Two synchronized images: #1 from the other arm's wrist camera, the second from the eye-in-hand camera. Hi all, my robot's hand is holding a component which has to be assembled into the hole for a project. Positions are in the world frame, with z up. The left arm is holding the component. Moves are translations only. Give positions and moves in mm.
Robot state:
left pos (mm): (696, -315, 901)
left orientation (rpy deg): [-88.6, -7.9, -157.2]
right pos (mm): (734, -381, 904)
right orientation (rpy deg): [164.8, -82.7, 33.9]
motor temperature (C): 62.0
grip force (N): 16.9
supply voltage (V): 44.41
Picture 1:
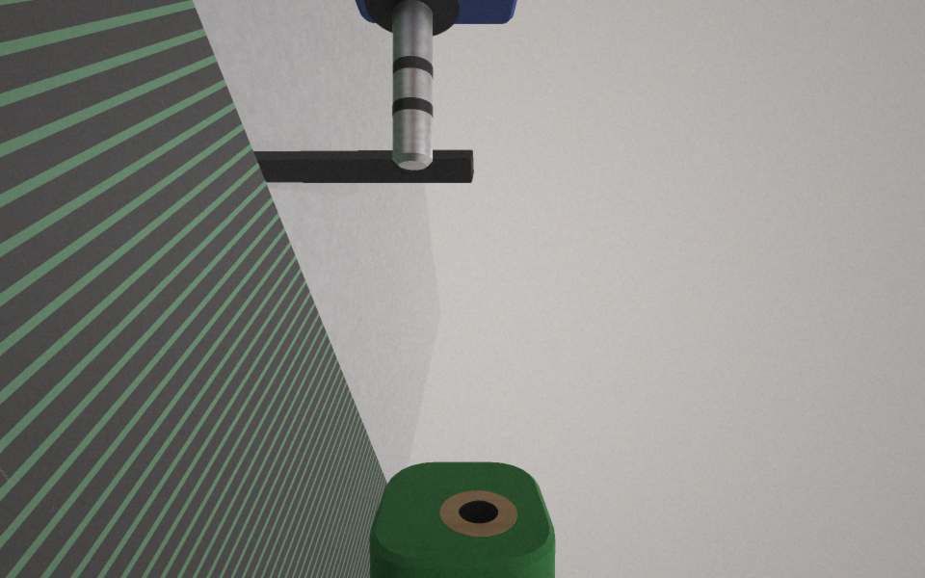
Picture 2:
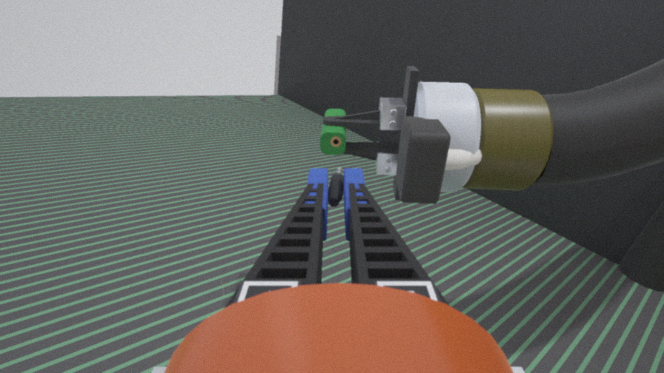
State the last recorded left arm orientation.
[-88.6, -7.9, -157.2]
